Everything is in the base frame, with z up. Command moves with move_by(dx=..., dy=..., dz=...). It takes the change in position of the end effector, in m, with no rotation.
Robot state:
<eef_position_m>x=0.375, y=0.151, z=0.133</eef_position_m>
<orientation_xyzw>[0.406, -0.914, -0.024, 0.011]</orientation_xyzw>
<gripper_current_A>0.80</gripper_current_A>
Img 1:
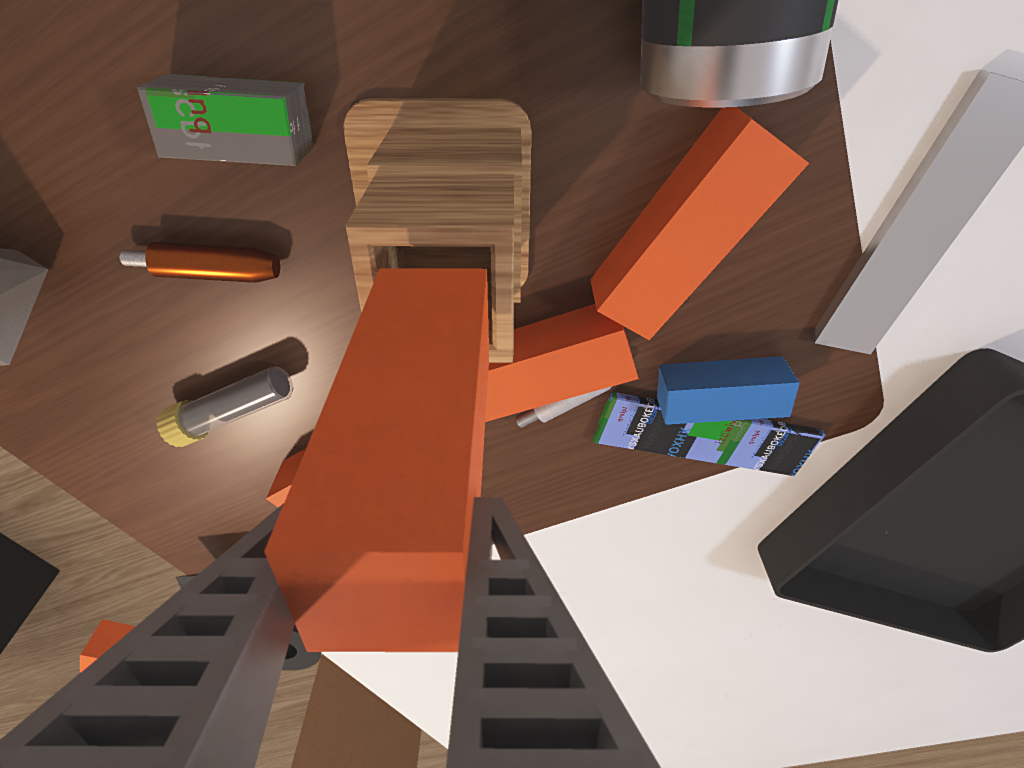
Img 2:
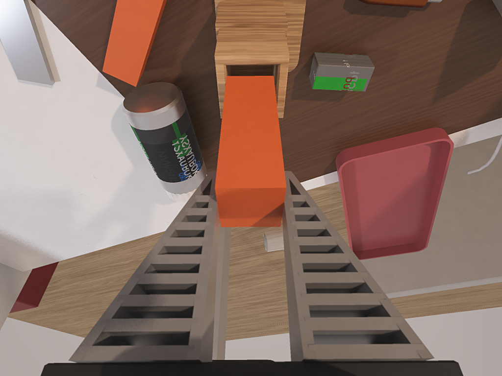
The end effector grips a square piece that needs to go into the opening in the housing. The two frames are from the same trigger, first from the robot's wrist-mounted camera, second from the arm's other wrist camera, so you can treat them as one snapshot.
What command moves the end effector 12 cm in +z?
move_by(dx=0.000, dy=0.000, dz=0.120)
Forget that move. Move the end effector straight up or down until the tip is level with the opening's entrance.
move_by(dx=0.000, dy=0.000, dz=-0.006)
